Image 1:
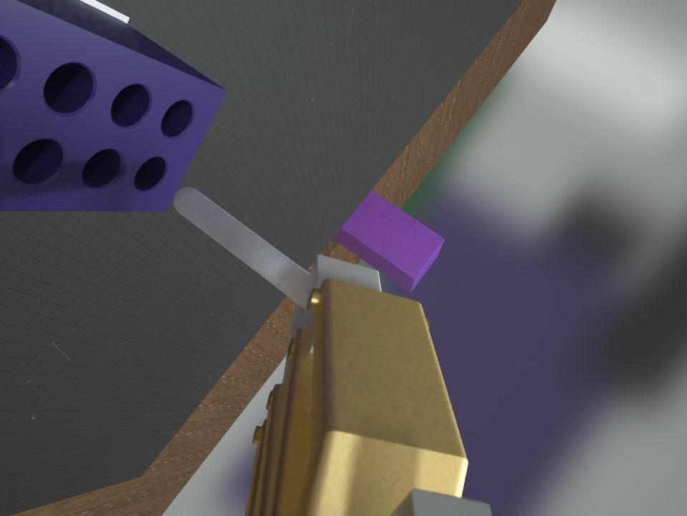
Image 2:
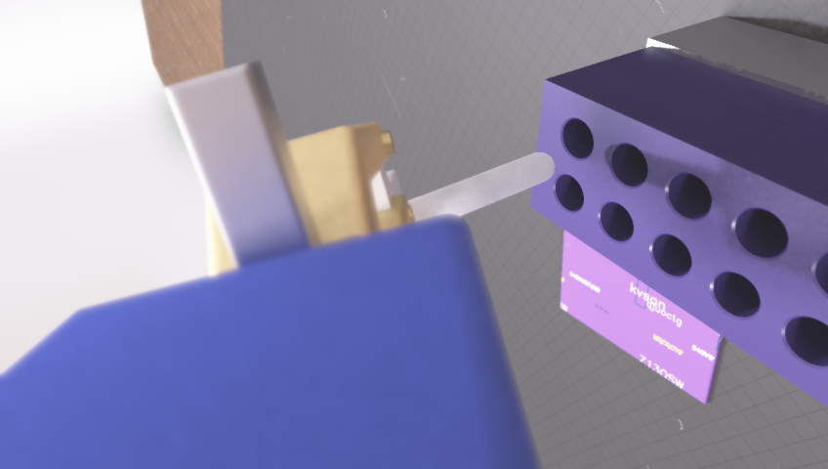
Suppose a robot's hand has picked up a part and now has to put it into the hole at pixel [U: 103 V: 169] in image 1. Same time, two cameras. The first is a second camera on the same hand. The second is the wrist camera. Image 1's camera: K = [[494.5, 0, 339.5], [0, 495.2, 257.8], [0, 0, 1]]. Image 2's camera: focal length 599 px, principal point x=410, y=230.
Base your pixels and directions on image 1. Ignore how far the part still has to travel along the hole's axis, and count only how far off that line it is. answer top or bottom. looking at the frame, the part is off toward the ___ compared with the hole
top

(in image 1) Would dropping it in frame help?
Yes

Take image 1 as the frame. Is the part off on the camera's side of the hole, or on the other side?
the other side

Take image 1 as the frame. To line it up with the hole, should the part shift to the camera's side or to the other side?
the camera's side
